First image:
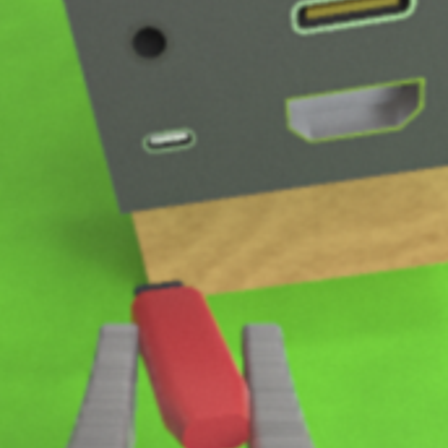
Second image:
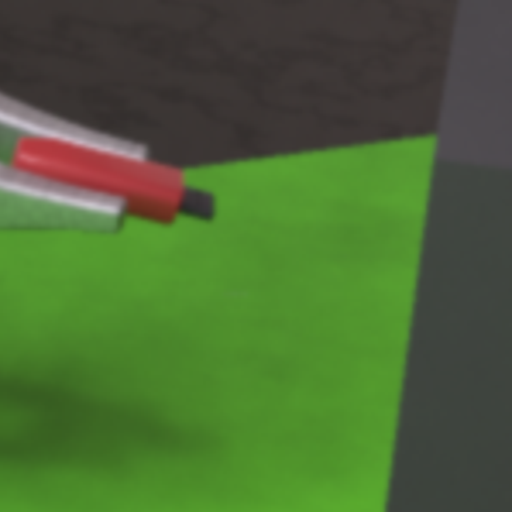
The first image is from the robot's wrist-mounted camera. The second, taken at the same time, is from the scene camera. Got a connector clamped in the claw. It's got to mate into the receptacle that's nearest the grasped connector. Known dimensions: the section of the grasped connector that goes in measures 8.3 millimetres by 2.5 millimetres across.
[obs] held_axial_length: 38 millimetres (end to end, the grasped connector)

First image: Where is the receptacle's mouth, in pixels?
[169, 141]
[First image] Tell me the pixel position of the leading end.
[158, 288]
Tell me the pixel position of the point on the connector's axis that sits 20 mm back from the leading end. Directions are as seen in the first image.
[185, 356]
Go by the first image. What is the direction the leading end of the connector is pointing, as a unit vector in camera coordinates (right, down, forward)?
[-0.22, -0.56, 0.80]
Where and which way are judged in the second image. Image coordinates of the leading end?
[212, 207]
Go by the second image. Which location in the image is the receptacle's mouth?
[424, 244]
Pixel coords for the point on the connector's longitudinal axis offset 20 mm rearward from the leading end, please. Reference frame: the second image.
[110, 181]
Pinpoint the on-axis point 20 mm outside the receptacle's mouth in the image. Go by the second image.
[320, 231]
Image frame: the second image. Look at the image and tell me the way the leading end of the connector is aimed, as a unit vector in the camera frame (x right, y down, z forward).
[0.91, 0.29, 0.30]
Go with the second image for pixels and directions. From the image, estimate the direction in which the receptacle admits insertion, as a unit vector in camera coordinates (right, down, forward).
[0.99, 0.14, 0.05]
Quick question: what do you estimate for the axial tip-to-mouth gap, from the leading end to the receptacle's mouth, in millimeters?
40.9
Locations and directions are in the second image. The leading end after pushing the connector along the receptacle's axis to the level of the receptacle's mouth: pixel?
[426, 235]
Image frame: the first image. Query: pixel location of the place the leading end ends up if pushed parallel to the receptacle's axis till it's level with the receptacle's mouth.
[155, 138]
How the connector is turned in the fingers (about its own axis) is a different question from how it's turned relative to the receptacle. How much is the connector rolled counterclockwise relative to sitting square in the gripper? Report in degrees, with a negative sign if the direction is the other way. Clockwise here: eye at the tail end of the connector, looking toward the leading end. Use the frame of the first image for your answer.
1
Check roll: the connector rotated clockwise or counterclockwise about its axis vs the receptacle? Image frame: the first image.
Clockwise
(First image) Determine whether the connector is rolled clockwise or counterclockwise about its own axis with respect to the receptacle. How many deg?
9° clockwise
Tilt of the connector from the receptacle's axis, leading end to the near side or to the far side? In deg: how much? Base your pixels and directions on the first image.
14° to the far side
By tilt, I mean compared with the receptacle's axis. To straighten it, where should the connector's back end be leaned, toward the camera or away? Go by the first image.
It should be leaned away from the camera.
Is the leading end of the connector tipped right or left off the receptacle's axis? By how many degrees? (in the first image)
11° left
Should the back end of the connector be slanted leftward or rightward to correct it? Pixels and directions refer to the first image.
It should be slanted leftward.
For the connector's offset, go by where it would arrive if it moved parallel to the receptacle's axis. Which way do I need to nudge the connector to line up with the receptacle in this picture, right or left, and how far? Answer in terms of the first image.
Right, 2.6 mm
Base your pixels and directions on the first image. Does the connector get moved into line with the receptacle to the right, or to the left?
right
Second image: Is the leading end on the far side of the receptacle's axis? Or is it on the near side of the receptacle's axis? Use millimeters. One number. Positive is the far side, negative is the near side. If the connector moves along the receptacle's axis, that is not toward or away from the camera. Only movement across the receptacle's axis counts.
1.9
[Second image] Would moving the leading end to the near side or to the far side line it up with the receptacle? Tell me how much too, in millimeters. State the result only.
1.9 mm to the near side
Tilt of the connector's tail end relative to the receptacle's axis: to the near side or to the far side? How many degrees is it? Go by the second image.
16° to the near side
